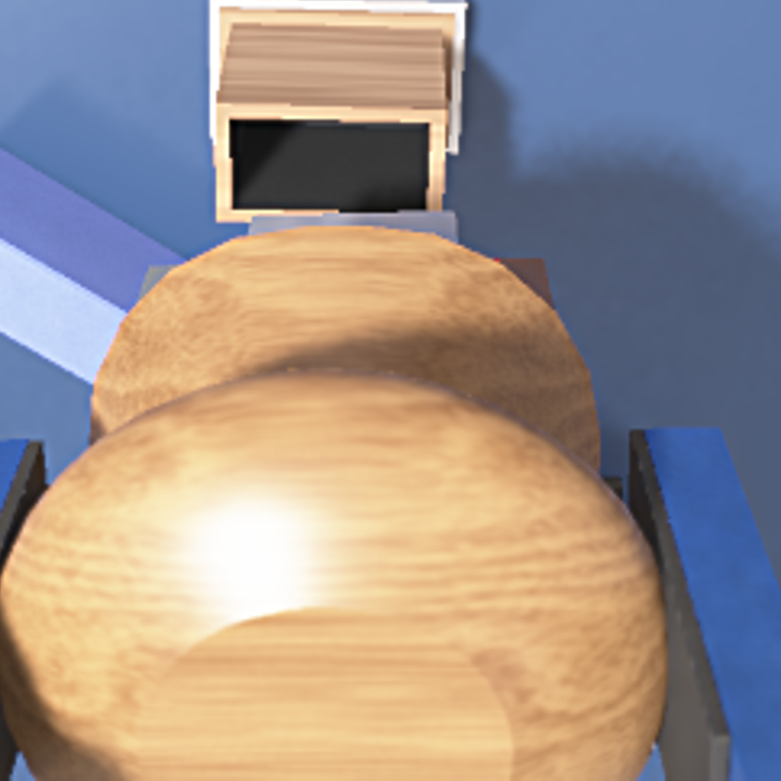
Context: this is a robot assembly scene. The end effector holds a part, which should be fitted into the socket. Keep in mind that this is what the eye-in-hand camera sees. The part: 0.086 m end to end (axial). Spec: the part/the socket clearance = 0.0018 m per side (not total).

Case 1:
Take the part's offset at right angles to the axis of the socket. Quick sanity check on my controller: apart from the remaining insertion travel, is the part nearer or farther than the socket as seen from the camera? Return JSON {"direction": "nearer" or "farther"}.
{"direction": "nearer"}
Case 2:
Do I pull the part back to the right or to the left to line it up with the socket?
left
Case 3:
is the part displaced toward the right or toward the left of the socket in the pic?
toward the right
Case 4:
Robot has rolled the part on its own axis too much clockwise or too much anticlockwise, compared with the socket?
anticlockwise
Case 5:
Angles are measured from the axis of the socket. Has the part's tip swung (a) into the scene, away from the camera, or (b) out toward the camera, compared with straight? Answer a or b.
a
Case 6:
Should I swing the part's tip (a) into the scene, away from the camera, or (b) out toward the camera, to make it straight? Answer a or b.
b
